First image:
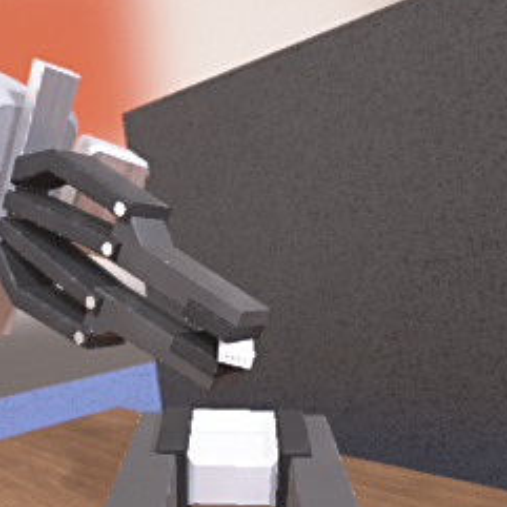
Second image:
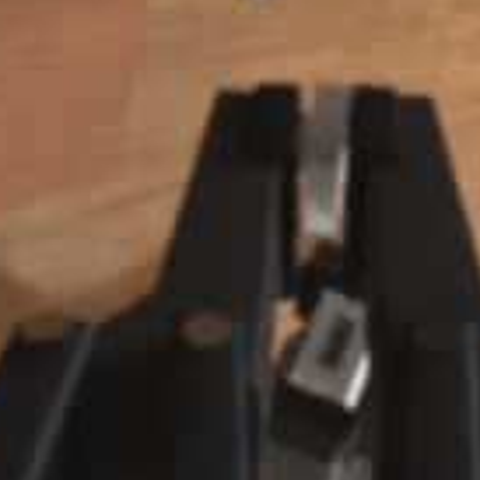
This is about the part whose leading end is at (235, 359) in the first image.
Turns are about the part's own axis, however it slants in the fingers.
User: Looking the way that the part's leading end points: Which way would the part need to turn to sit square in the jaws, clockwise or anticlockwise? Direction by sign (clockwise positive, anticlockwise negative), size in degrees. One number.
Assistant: -7
